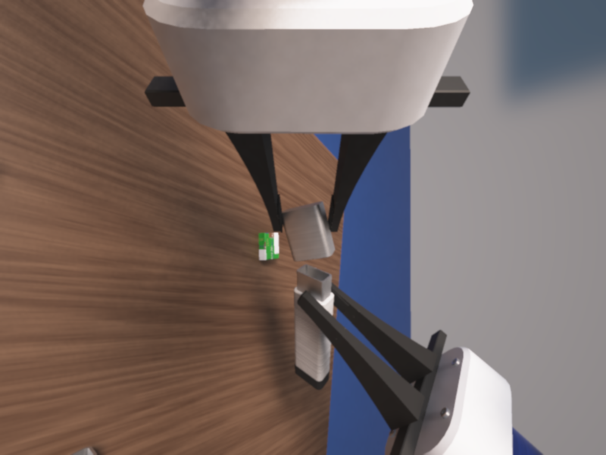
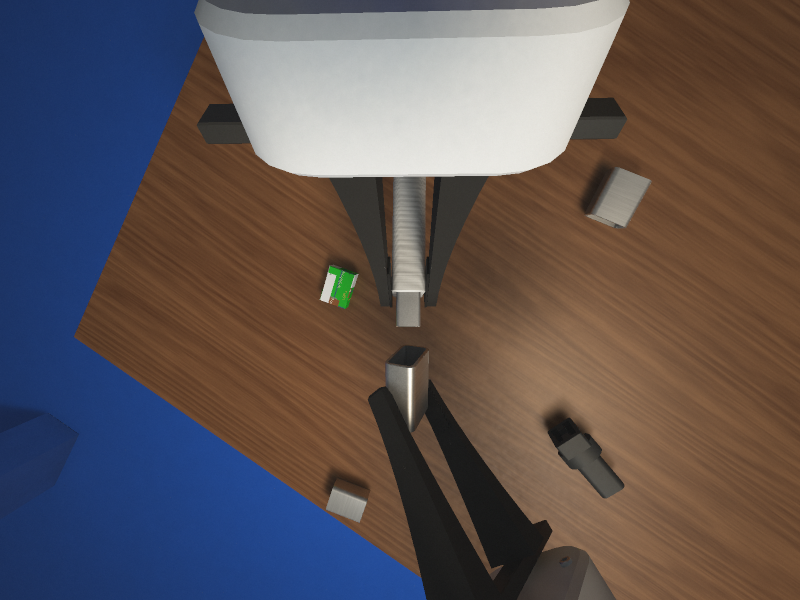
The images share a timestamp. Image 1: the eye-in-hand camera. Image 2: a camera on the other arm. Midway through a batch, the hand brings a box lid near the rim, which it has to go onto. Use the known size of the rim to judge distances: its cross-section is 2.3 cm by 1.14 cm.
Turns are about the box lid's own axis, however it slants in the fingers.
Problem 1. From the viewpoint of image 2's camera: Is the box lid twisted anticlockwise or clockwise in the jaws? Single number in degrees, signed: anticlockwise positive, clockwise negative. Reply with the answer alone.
+19
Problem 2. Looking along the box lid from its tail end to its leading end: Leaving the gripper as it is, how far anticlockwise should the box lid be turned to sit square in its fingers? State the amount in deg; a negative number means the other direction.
+19
